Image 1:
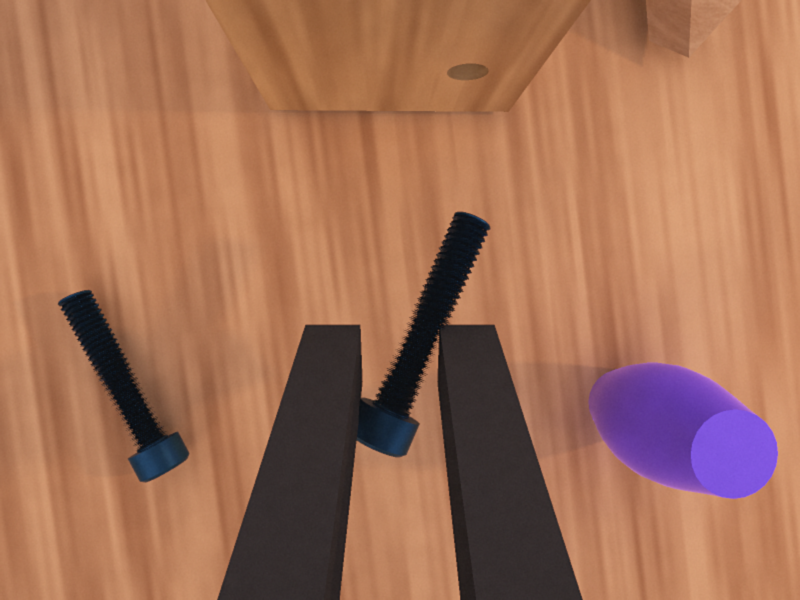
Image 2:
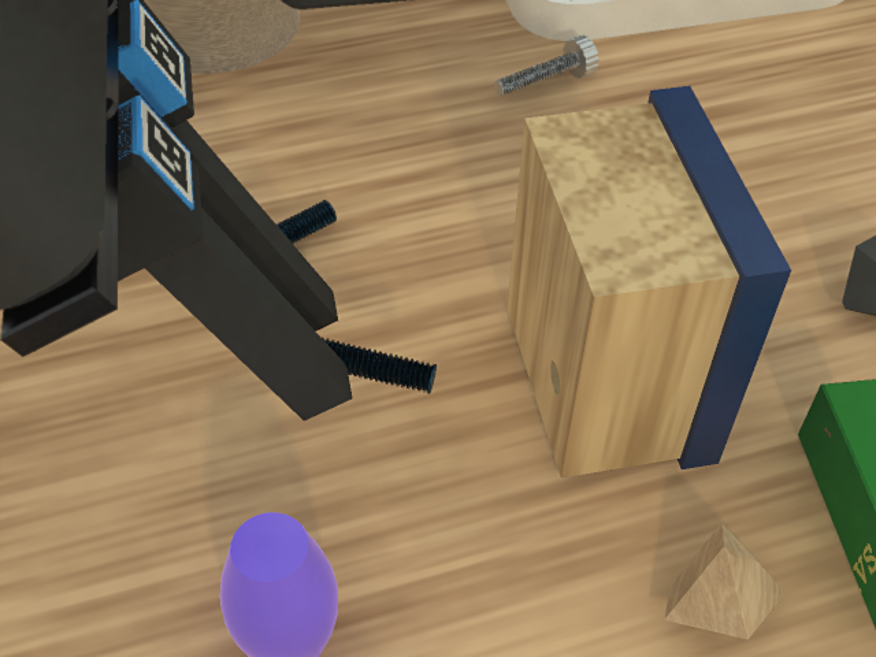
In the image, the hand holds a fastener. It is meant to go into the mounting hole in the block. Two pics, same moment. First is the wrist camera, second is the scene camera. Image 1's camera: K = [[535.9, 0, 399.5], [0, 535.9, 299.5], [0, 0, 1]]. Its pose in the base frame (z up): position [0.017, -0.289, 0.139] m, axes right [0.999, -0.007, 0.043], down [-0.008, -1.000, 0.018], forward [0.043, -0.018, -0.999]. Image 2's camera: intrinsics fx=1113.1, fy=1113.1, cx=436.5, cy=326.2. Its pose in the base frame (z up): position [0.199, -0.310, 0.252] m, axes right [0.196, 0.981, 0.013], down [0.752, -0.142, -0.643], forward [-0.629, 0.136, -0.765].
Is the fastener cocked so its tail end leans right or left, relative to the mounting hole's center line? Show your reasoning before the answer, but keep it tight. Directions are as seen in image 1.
Tip at (472, 219)
30 mm back along its center line: (412, 359)
If it were straight, that would be at (473, 371)
The difference has a component of 60.1 px left
At about 5.12 px/mm, that's 60.1 / 5.12 = 11.7 mm
Its tail end leans asin(11.7 / 30) = 23° that way, so its tip points right
=> Left
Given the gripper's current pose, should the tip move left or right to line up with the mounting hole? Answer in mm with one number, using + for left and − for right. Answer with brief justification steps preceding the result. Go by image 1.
Tip at (472, 219), mounting hole at (467, 72)
Gap along the axis ≈ 31.6 mm
Pushed straight in, it lands at (472, 58)
Its miss has a component of 4.4 px right
Scale that way ≈ 4.99 px/mm
Offset = 4.4 / 4.99 = 0.9 mm
=> 0.9
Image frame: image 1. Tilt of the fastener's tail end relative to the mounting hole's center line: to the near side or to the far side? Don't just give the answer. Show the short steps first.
If it were straight, the fastener would be seen about 83° from end-on
It's seen about 75° from end-on
Its tail end leans 83 - 75 = 8° to the near side, so its tip points to the far side
=> Near side
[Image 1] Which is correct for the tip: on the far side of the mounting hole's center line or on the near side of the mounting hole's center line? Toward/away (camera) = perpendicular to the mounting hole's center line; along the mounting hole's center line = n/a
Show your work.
Image 1: tip at (472, 219), mounting hole at (467, 72)
Image 2: tip at (433, 379), mounting hole at (555, 377)
Let g be the gap along the axis, d the offset away from image 1's camera, and s the offset to the right in image 1
s ≈ 0.9 mm
In image 1 it looks 26.9 mm out along the axis: 0.93 g + 0.37 d = 26.9
In image 2 it looks -4.2 mm across the axis (down is positive): 0.72 d + 0.7 s = -4.2
Solving: g = 31.6 mm, d = -6.7 mm
=> Near side
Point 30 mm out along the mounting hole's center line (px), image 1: (468, 216)
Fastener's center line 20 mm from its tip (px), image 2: (355, 360)
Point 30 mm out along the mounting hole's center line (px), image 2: (439, 395)
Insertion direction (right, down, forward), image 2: [0.98, -0.14, 0.14]
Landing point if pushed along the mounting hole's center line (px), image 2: (557, 360)
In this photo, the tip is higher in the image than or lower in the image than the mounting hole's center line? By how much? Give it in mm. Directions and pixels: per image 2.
Higher, 4.2 mm
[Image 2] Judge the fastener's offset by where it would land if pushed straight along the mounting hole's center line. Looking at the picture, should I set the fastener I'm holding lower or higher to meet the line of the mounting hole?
lower
